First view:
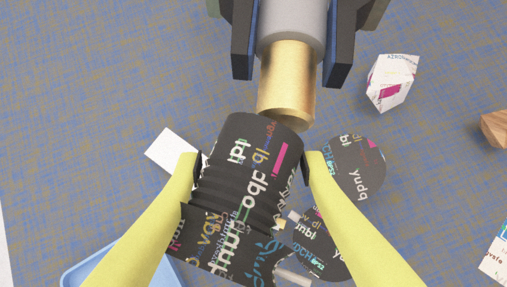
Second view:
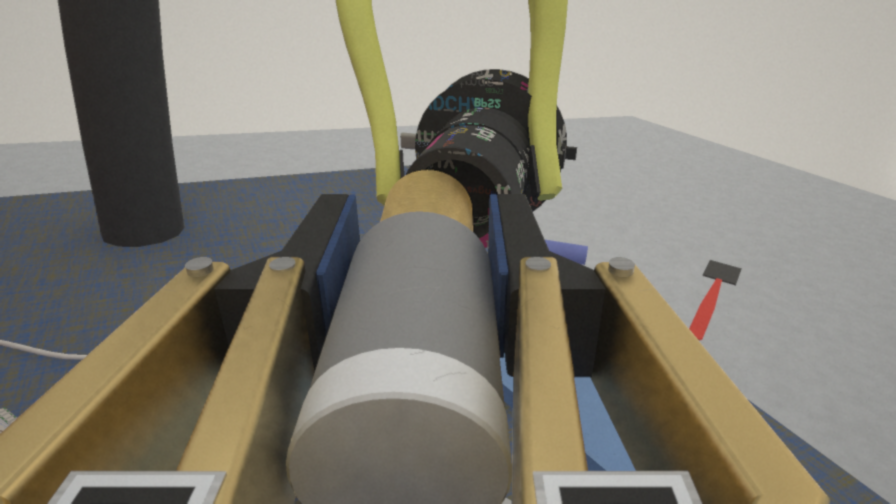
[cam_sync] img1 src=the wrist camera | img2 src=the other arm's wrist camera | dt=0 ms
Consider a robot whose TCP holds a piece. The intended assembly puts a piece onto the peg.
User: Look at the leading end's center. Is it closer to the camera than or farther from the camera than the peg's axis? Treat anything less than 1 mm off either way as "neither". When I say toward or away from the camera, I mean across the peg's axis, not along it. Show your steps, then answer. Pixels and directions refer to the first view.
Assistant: The first view: leading end at (264, 133), peg at (284, 125)
The second view: leading end at (455, 202), peg at (428, 208)
Let g be the gap along the axis, d the offset away from the first view's camera, and s the offset to the right in the first view
s ≈ -7.9 mm
In the first view it looks 4.3 mm out along the axis: 0.92 g + 0.39 d + 0.01 s = 4.3
In the second view it looks 2.6 mm out along the axis: 0.43 g - 0.9 d - 0.09 s = 2.6
Solving: g = 4.7 mm, d = 0.1 mm
Answer: neither

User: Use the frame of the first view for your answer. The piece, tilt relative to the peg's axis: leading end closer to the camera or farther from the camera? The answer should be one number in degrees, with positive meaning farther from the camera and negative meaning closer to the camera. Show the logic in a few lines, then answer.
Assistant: If it were straight, the piece would be seen about 69° from end-on
It's seen about 69° from end-on
Its tail end leans 69 - 69 = 0°
Answer: 0

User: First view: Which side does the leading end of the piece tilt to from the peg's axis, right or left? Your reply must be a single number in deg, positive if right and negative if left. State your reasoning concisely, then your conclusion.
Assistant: Leading end at (264, 133)
50 mm back along its center line: (218, 249)
If it were straight, that would be at (253, 258)
The difference has a component of 35.3 px left
At about 2.67 px/mm, that's 35.3 / 2.67 = 13.2 mm
Its tail end leans asin(13.2 / 50) = 15° that way, so its leading end points right
Answer: 15

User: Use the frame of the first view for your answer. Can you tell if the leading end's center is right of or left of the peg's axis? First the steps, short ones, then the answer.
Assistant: Leading end at (264, 133), peg at (284, 125)
Gap along the axis ≈ 4.7 mm
Pushed straight on, it lands at (265, 123)
Its miss has a component of 18.6 px left
Scale that way ≈ 2.35 px/mm
Offset = 18.6 / 2.35 = 7.9 mm
Answer: left
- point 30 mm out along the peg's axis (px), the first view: (279, 194)
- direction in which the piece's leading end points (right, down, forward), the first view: [0.36, -0.87, 0.32]
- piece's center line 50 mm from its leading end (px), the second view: (491, 147)
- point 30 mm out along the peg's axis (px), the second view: (433, 170)
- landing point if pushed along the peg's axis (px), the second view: (455, 209)
